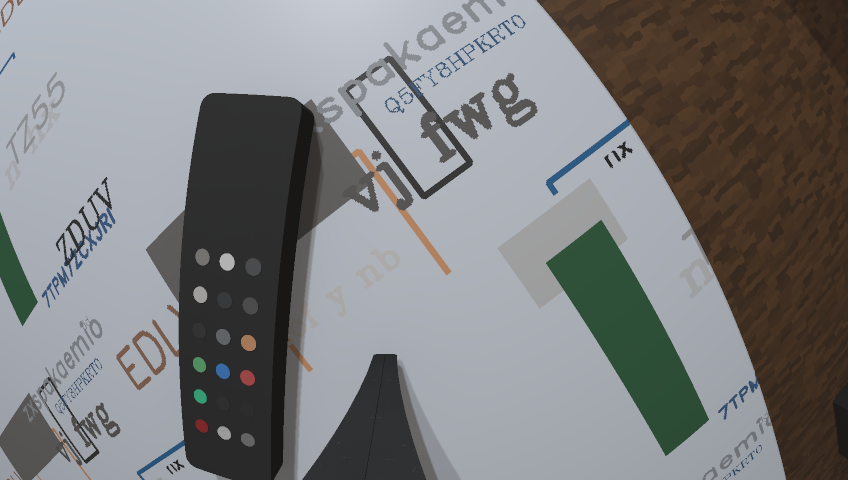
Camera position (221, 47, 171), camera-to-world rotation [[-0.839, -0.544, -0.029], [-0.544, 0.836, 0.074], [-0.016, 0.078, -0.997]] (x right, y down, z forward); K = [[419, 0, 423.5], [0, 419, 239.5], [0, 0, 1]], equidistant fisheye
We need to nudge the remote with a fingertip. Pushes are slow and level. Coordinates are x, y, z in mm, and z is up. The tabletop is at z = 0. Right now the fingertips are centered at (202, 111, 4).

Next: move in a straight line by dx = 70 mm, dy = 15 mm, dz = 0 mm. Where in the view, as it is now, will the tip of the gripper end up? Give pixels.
(236, 297)

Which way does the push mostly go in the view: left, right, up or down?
left

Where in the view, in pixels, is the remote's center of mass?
(234, 304)

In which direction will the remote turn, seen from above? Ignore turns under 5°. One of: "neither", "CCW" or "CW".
neither
